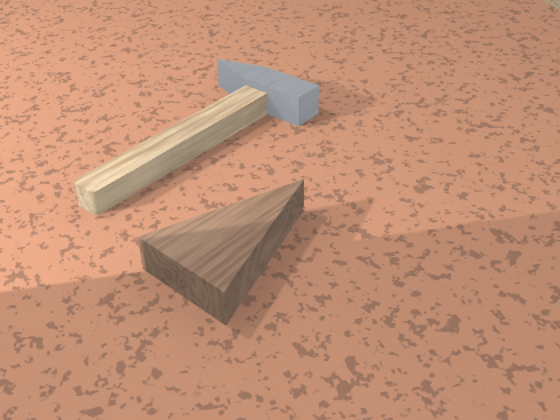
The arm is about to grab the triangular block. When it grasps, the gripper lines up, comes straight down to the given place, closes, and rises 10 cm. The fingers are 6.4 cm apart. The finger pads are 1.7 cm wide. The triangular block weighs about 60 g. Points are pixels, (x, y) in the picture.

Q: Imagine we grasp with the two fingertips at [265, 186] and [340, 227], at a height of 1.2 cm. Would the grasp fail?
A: No.
